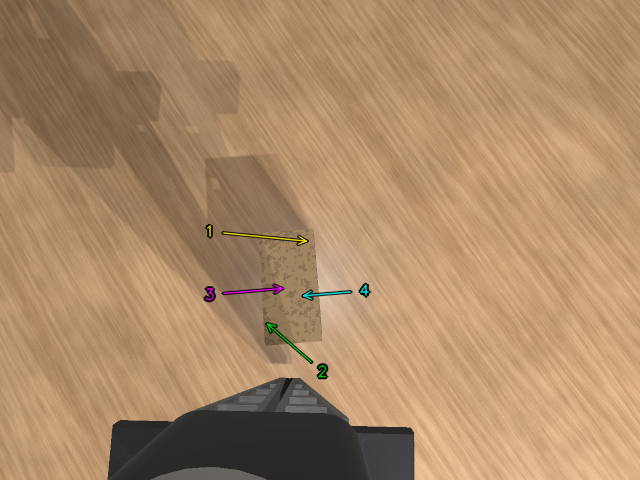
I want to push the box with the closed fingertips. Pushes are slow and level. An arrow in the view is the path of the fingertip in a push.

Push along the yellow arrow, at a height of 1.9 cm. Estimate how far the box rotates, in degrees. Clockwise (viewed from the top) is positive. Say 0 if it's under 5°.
44
